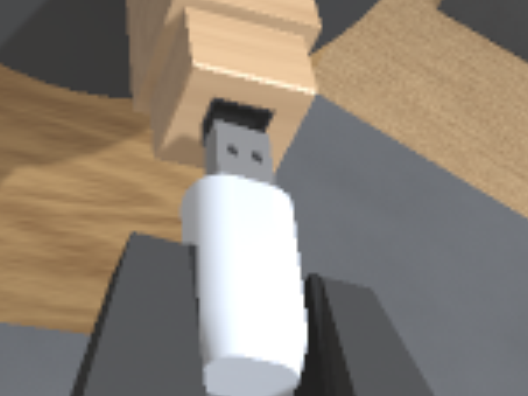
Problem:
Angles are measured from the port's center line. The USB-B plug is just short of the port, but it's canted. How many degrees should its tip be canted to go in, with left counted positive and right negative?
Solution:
+3°
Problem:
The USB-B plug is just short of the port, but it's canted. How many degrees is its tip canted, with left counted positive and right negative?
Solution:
-3°
